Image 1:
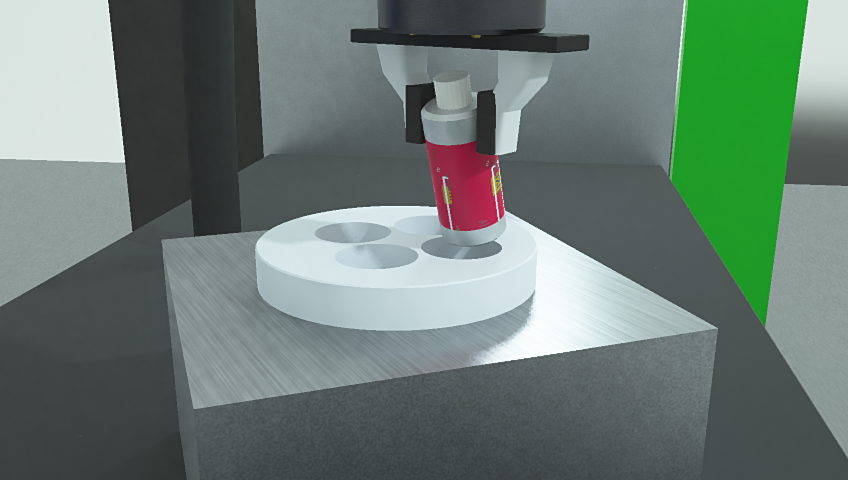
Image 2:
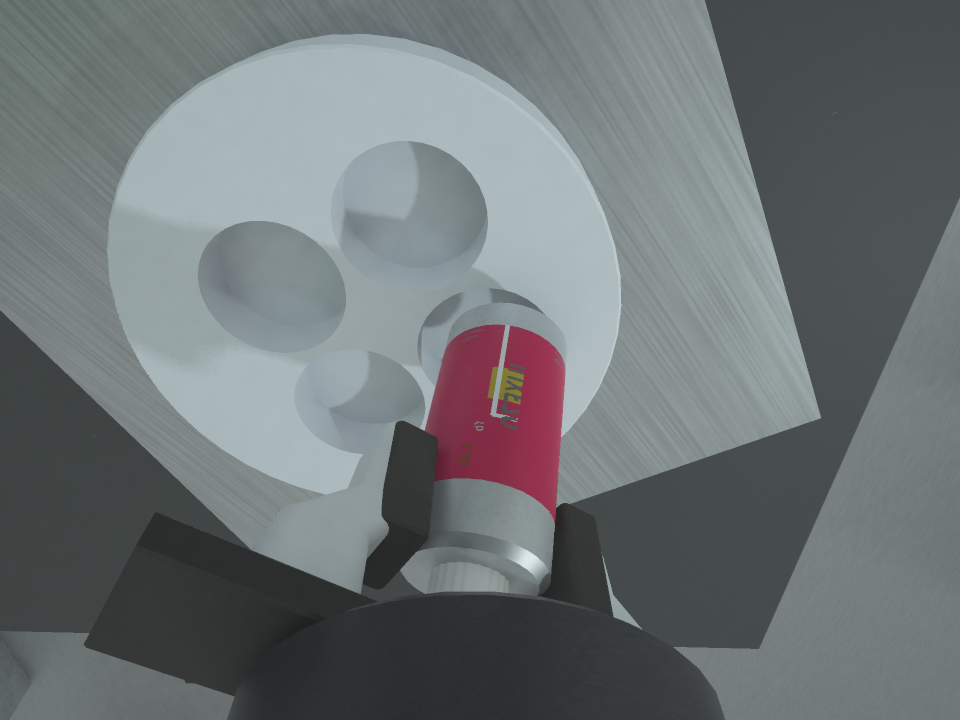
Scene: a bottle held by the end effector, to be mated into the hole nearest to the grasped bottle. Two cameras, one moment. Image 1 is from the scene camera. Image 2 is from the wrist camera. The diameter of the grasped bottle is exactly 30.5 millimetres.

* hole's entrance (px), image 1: (461, 247)
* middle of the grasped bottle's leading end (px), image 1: (474, 232)
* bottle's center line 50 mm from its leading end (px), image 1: (459, 133)
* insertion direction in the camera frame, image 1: [0.00, 0.96, 0.29]
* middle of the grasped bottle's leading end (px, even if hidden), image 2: (507, 342)
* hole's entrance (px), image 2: (486, 350)
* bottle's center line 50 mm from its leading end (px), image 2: (480, 514)
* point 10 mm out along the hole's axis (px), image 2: (486, 371)
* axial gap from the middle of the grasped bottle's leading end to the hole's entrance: 5.4 mm
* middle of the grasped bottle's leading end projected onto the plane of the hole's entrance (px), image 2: (507, 331)
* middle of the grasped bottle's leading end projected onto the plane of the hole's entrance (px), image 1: (474, 243)

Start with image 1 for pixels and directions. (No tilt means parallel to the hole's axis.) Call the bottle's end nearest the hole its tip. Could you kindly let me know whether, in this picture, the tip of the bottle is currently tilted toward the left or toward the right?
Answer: The tip is tilted toward the right.

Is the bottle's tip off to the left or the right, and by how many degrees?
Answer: The right, 9°

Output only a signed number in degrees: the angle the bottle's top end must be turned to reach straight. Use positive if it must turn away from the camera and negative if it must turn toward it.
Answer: 13

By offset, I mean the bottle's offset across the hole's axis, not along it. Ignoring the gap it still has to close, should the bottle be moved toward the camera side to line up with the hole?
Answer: Yes

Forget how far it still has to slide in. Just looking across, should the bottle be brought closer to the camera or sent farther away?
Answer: closer

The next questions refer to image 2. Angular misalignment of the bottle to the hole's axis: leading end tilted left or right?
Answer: right

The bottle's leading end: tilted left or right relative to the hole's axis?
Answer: right

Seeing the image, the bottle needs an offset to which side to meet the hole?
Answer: The left

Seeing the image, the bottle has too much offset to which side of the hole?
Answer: The right
